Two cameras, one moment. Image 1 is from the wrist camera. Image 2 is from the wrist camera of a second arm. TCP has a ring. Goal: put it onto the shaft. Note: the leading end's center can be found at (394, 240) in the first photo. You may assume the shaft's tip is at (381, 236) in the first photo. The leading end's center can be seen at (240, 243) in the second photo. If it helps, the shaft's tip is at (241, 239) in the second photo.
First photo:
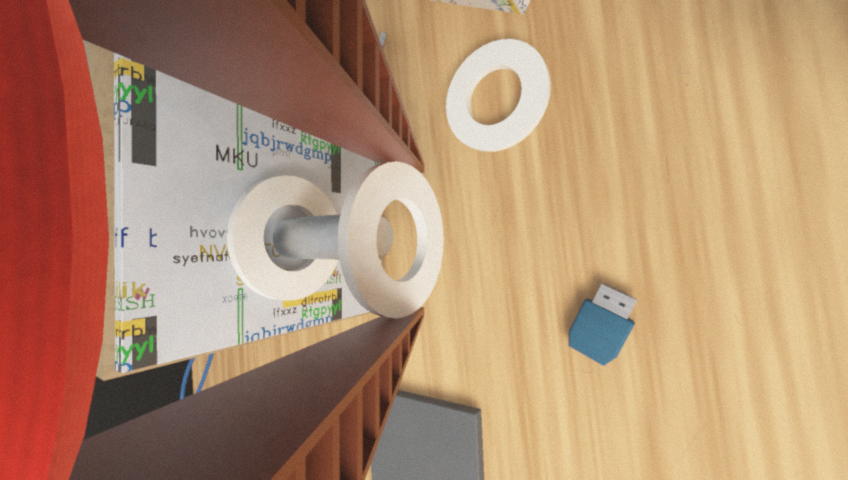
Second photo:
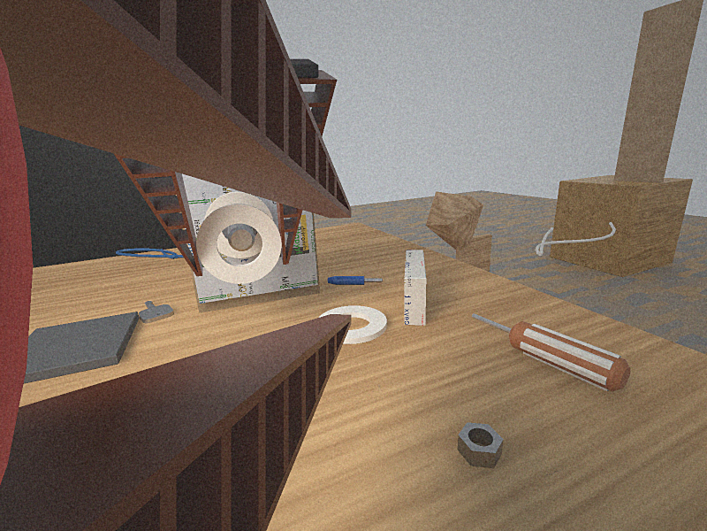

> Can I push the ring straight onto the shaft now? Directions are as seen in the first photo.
Yes. It's lined up and straight, so guide it straight on.
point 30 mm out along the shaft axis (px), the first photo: (455, 234)
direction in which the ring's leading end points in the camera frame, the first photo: [-0.83, 0.00, 0.55]
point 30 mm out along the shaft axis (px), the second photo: (243, 250)
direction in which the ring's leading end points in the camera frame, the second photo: [-0.30, -0.29, 0.91]
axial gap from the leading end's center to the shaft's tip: 4.3 mm
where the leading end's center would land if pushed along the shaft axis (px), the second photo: (240, 242)
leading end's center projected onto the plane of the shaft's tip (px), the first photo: (384, 240)
